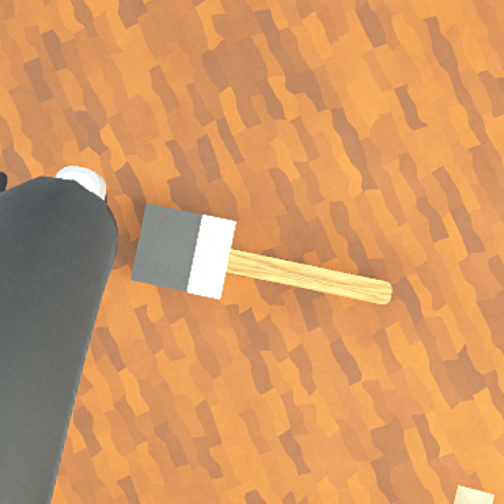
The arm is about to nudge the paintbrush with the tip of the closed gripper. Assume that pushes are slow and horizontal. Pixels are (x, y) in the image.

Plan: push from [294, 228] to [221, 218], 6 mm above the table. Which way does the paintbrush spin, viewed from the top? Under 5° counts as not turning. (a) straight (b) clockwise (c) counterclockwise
c
